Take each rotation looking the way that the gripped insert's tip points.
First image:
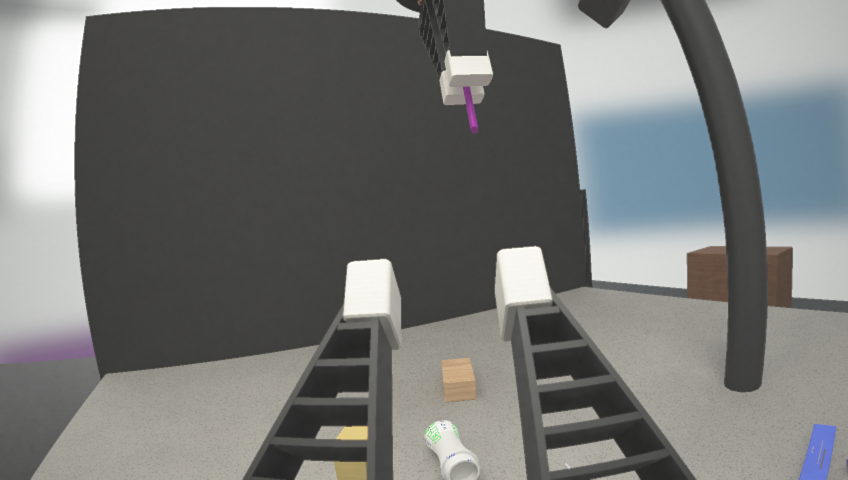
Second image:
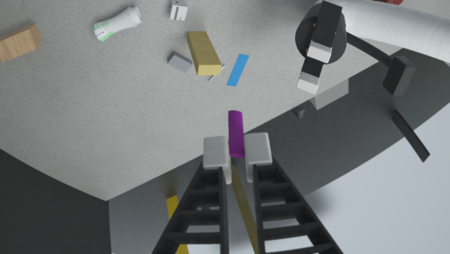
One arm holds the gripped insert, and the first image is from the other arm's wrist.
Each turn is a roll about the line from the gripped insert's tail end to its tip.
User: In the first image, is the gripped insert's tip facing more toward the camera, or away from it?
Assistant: Toward
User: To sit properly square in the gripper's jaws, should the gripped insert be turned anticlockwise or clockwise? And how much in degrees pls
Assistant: Anticlockwise, 18°
